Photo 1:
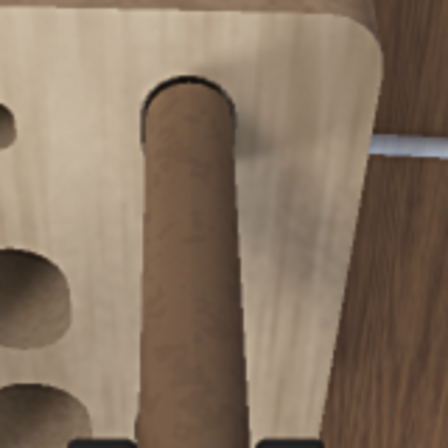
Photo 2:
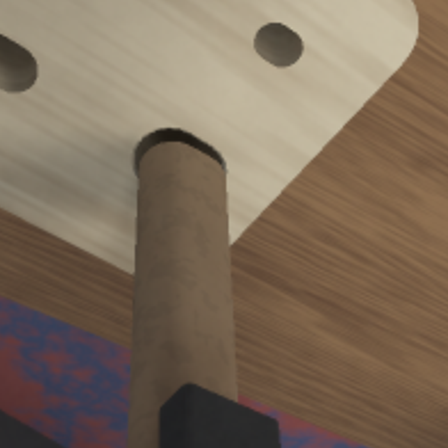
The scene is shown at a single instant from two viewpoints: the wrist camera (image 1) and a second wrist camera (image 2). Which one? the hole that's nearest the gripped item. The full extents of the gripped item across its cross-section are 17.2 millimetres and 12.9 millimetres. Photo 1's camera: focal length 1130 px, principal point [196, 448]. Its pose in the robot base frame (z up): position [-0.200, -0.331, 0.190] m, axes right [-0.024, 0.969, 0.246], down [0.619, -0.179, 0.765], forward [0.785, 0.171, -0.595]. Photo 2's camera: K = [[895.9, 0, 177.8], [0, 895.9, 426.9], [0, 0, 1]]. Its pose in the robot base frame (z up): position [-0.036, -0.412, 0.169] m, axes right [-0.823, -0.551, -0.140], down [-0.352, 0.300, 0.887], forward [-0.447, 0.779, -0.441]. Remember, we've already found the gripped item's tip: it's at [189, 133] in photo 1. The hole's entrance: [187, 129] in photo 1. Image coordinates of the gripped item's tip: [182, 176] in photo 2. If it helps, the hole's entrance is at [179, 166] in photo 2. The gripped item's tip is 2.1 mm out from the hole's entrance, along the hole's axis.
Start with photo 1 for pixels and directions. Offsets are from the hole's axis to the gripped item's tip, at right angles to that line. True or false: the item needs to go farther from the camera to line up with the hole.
True
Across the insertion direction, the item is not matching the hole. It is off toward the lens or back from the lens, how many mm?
Toward the lens, 0.8 mm.
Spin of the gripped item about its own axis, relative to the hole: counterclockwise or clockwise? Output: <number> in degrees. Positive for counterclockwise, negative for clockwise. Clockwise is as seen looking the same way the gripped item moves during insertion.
1
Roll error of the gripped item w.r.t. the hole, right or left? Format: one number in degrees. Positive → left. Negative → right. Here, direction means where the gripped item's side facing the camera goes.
1
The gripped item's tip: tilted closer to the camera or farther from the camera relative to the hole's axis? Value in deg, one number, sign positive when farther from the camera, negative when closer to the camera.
1
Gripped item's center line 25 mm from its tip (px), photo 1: [190, 244]
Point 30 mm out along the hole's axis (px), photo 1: [186, 265]
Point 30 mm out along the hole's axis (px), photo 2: [179, 274]
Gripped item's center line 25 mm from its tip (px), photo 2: [183, 267]
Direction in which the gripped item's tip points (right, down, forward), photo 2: [0.00, -0.80, 0.61]
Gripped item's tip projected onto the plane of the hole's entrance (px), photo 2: [182, 169]
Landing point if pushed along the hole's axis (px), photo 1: [189, 125]
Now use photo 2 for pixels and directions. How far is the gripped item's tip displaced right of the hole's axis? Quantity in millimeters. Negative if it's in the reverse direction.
0.6
